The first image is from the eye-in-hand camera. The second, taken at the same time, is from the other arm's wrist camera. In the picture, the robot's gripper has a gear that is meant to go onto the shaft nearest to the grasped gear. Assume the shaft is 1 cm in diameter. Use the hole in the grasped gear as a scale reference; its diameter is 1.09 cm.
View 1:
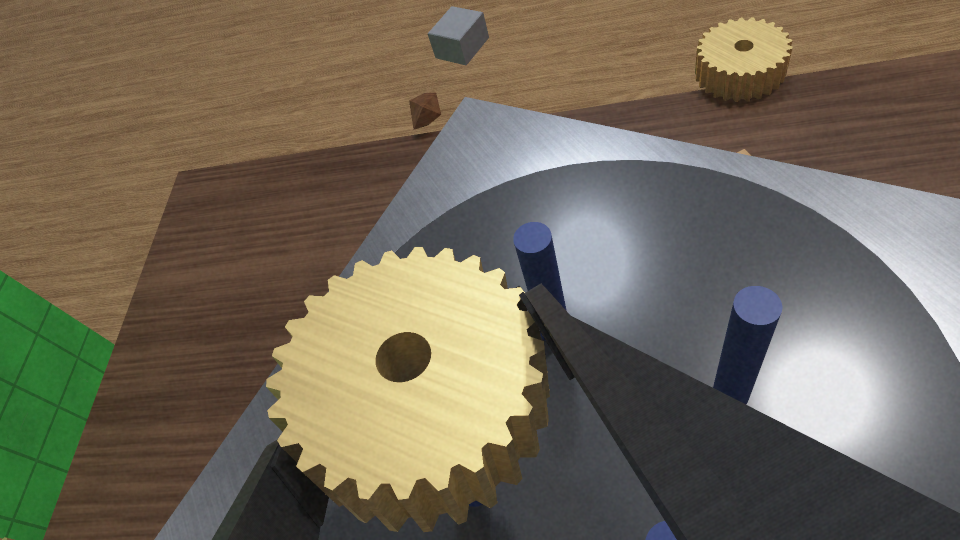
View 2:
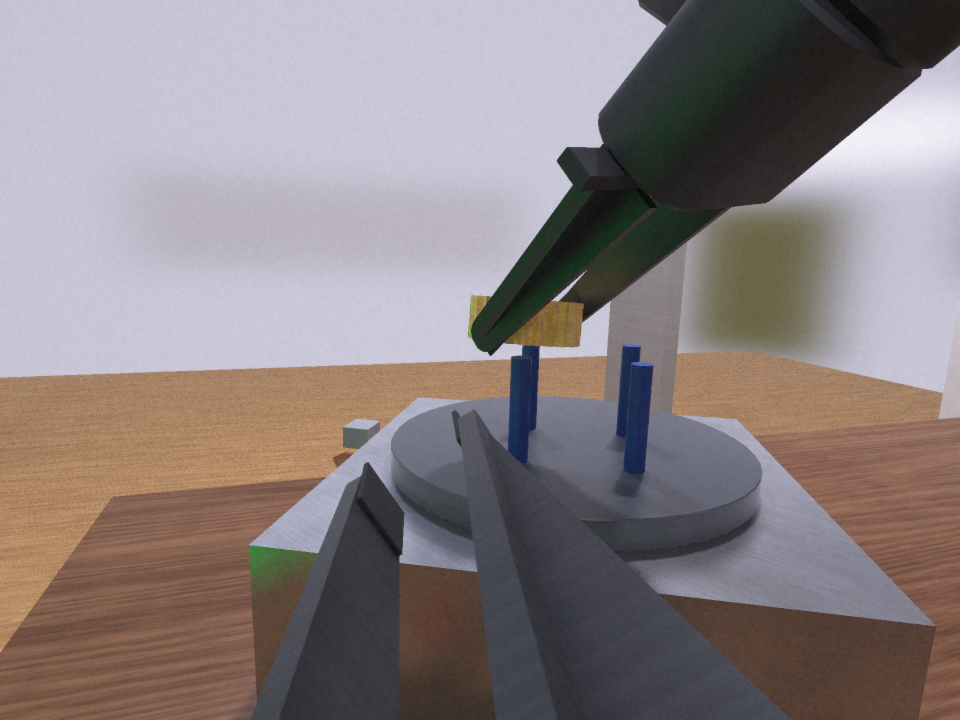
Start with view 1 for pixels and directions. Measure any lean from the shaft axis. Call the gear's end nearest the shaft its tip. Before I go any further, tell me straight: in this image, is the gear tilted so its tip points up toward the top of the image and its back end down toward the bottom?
No
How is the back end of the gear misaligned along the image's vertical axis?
Tilted up
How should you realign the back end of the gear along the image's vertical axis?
Tilt it down
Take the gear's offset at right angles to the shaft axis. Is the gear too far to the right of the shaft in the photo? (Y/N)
Y
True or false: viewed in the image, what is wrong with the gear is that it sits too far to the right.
True
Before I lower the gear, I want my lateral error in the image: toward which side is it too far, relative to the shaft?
The right.
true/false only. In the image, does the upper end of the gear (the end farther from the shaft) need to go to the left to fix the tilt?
true
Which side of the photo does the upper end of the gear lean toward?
The right.
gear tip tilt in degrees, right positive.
-4.2
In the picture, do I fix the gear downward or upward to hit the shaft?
Fix it downward in the picture.
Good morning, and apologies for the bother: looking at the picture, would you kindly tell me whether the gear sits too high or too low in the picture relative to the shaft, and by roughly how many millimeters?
Too high, by 3.4 mm
